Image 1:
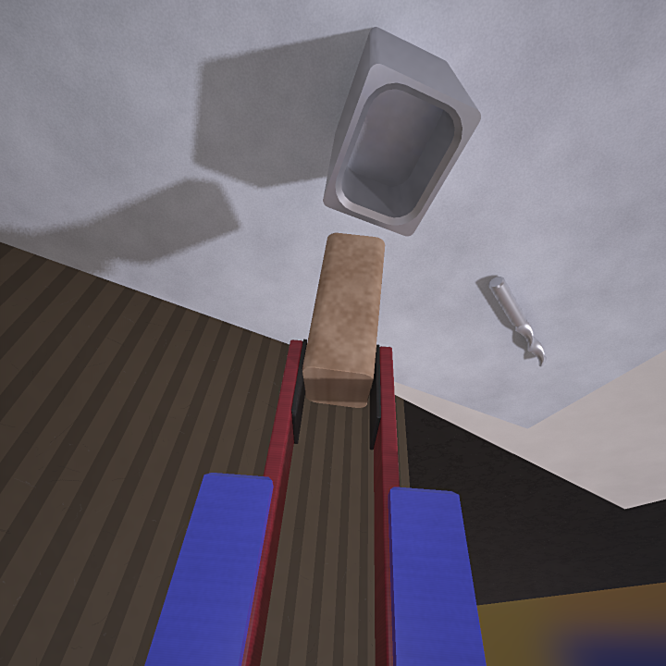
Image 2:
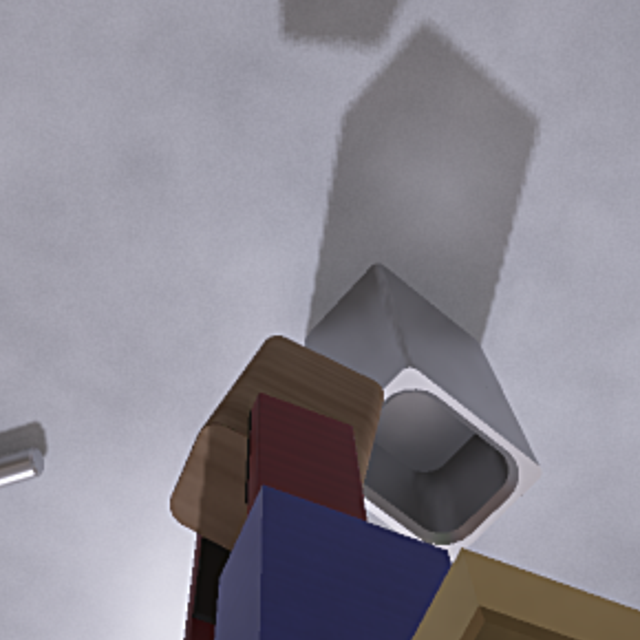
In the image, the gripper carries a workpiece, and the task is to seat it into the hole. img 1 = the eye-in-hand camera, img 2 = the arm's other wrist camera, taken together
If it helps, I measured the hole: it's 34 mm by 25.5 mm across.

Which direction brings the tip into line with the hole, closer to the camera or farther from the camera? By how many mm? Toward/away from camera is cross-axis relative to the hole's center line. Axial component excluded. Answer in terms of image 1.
closer, 30.9 mm
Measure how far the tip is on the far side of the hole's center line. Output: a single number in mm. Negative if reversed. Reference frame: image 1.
30.9
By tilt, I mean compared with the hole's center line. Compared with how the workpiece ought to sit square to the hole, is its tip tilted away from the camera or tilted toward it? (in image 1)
Toward it
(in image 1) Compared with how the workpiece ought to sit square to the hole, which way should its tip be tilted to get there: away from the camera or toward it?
Away from the camera
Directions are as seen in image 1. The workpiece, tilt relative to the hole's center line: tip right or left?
right
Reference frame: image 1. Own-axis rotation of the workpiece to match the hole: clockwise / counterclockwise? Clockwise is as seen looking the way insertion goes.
clockwise
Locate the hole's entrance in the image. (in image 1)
[394, 163]
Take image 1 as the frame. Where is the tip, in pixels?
[354, 262]
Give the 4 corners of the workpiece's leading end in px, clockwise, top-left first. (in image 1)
[326, 231], [386, 237], [377, 289], [327, 283]
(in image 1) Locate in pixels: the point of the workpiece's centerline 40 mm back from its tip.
[339, 367]
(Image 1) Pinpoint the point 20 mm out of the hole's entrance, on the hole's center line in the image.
[398, 194]
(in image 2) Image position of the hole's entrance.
[428, 469]
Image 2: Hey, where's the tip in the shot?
[311, 397]
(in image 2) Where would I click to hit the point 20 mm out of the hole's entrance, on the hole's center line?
[445, 528]
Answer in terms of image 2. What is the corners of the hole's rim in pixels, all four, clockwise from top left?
[410, 384], [523, 473], [445, 549], [332, 464]
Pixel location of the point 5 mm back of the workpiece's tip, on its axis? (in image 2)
[307, 406]
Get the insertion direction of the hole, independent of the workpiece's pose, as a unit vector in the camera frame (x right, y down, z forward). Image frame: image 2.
[0.00, -0.26, 0.97]
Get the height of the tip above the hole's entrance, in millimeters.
5.7 mm
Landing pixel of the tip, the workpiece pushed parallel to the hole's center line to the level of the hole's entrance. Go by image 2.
[310, 383]
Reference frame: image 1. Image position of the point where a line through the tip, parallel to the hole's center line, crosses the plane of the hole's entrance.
[354, 253]
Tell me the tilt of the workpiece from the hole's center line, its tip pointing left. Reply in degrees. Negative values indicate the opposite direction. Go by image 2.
-10
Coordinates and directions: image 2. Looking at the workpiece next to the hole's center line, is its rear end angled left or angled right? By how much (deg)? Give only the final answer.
left, 10°
